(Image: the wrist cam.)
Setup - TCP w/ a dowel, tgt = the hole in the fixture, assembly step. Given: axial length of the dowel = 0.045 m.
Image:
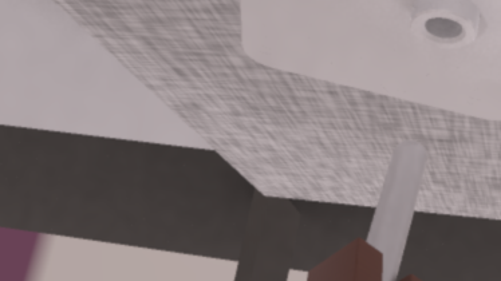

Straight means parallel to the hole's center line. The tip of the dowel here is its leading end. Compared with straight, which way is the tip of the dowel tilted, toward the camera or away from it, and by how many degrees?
Away from the camera, 15°
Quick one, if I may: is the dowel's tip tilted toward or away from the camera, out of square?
Away
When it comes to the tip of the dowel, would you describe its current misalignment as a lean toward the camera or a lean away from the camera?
Away
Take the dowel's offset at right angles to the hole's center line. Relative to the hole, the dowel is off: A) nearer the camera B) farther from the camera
B
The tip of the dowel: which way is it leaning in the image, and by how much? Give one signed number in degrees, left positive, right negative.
-4°
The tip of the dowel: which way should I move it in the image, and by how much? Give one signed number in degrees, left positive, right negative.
4°
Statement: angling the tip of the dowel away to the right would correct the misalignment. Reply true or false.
false
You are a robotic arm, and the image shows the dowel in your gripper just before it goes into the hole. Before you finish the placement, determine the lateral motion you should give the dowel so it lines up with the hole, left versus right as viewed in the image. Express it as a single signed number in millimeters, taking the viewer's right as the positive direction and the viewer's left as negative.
+2 mm
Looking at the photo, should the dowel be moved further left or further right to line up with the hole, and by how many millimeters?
Further right, 2 mm
